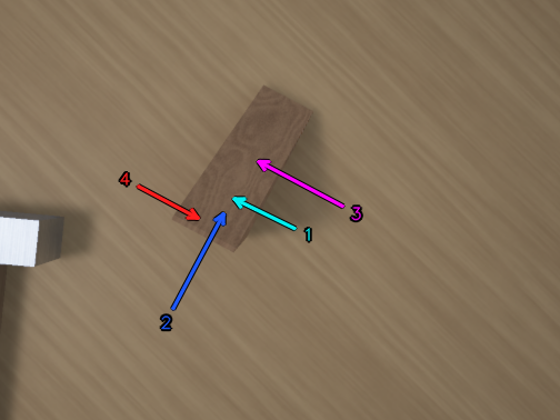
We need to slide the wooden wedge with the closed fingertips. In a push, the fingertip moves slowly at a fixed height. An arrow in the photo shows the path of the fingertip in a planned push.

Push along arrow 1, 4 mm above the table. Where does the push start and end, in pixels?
From (294, 228) to (234, 199)

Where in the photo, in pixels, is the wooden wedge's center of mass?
(241, 179)

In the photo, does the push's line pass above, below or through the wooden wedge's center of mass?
Below it

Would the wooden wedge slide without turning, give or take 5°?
No
